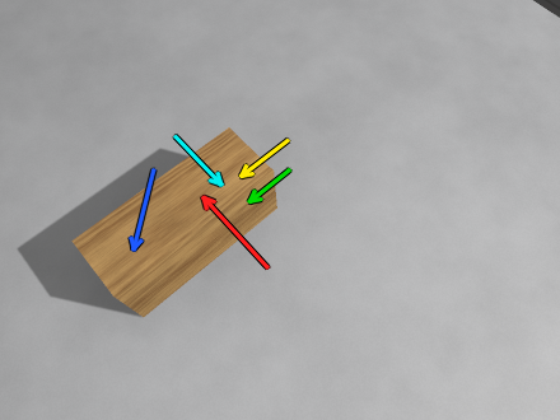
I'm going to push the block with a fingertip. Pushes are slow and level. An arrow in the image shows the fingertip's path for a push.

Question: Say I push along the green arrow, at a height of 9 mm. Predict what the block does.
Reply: It slides along with almost no turn.
